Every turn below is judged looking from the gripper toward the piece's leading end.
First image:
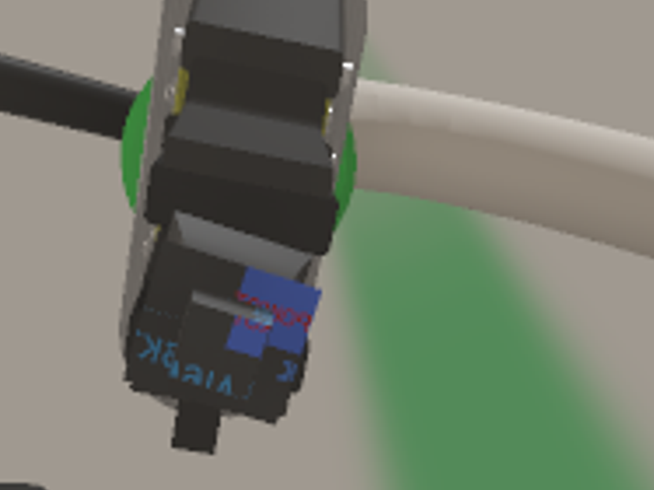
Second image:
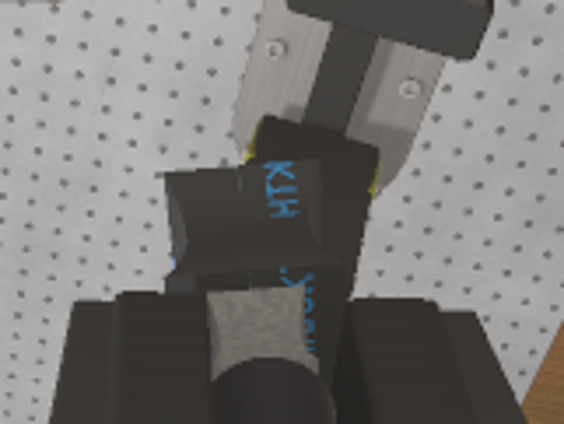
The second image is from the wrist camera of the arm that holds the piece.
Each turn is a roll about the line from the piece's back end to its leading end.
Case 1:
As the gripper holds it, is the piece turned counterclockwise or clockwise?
counterclockwise

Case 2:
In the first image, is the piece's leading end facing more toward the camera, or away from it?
toward
